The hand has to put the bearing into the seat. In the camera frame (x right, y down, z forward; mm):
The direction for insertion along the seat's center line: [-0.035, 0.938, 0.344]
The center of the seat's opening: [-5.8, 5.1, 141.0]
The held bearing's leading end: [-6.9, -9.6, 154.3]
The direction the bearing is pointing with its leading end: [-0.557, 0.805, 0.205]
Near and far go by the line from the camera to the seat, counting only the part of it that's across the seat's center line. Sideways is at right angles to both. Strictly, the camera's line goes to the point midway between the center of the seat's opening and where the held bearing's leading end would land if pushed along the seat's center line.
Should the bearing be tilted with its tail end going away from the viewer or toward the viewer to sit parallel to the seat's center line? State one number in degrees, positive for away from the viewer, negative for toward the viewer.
-5
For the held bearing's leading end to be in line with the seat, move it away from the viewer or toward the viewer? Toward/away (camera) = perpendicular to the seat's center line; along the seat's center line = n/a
toward
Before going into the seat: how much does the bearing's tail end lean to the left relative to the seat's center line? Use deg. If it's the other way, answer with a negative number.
-32
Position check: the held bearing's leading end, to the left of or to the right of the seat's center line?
left
